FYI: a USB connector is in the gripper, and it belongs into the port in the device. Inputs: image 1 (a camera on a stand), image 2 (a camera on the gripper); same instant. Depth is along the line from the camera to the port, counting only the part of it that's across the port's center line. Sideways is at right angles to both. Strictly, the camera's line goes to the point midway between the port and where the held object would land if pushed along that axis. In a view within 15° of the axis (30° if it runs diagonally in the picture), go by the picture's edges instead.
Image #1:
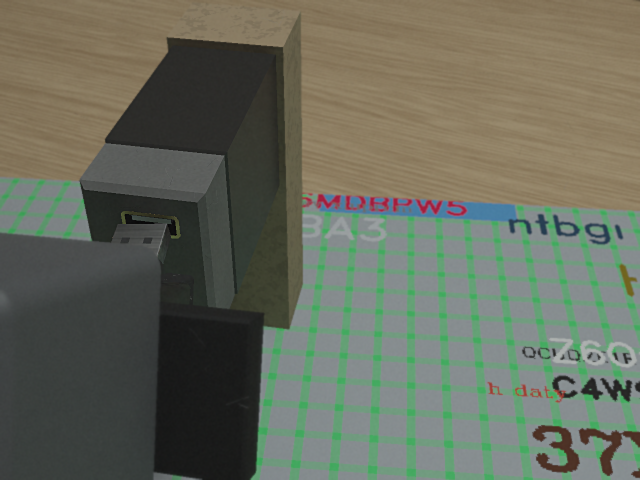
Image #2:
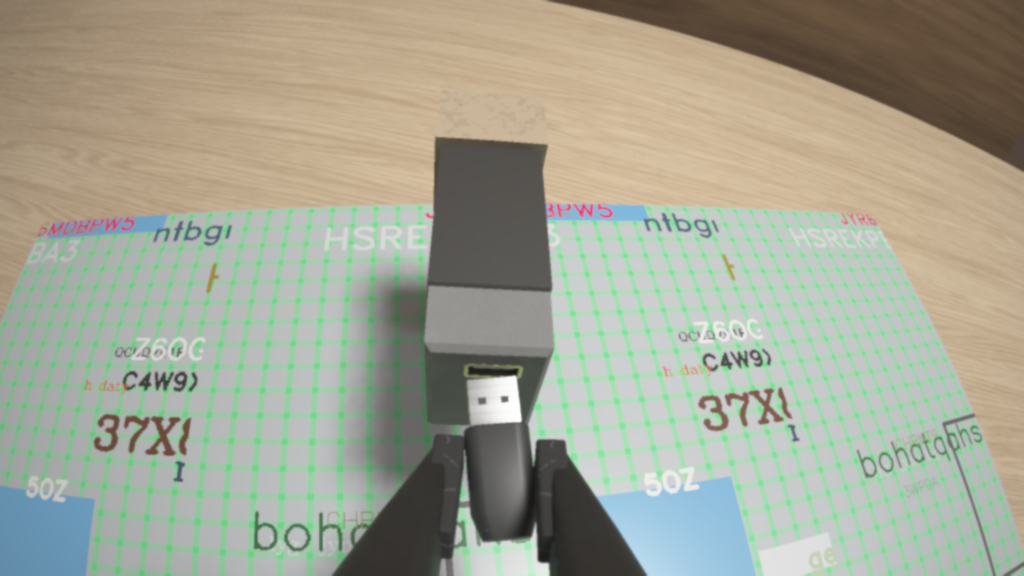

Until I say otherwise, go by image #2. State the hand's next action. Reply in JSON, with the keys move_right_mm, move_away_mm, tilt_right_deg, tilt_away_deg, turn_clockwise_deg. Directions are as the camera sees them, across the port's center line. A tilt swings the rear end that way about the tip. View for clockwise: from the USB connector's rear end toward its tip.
{"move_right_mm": 0.5, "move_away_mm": 0.5, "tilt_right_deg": -5, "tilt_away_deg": -7, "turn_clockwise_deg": 4}
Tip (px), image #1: (144, 230)
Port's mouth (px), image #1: (150, 224)
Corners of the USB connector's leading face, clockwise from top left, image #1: (117, 223), (167, 222), (171, 236), (121, 237)
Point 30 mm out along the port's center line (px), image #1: (102, 310)
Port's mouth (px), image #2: (493, 371)
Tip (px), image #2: (491, 380)
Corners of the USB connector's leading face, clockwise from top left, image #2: (466, 379), (516, 375), (515, 382), (466, 385)
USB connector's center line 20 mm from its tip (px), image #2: (499, 461)
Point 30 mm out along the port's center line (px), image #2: (493, 490)
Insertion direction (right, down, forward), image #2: [-0.02, -0.80, 0.60]
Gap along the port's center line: 3 mm
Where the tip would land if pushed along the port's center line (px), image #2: (491, 370)
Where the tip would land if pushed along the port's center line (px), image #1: (148, 222)
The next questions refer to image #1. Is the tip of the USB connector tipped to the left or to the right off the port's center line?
Left
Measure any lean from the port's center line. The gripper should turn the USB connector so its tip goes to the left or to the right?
So the tip goes to the right.
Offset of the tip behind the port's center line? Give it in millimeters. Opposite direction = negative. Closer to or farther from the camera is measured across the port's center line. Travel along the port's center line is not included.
0
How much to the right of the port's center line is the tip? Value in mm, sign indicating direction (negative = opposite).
-1
